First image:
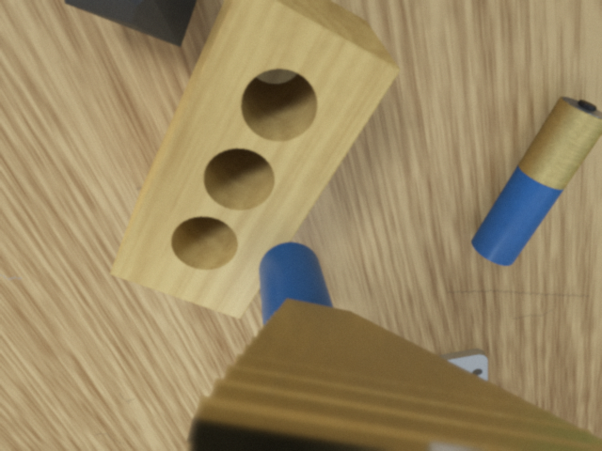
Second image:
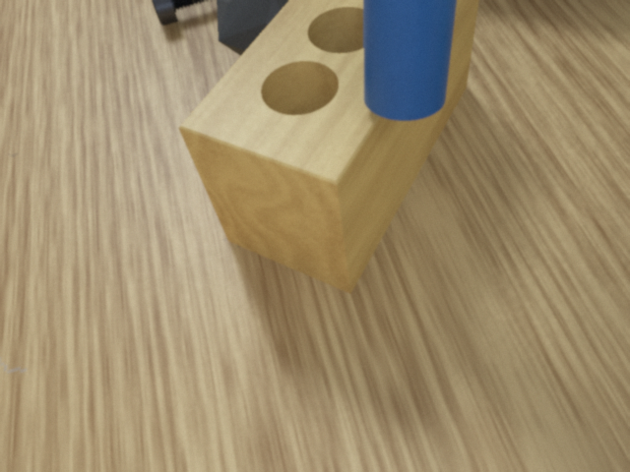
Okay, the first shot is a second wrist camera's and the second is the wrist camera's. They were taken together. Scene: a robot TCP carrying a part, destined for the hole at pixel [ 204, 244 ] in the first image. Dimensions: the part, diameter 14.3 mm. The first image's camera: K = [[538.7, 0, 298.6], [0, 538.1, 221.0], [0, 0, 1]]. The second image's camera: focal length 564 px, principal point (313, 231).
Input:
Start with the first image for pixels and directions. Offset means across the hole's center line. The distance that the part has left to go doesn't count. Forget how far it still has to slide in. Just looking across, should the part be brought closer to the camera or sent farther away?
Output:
closer
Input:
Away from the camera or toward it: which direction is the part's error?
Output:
Away from the camera.
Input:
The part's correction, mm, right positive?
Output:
-19.5 mm
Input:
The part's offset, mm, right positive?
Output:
19.5 mm
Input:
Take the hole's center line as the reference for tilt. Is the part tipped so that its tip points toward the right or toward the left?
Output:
Its tip points toward the left.
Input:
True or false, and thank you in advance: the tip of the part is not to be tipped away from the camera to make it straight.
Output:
True
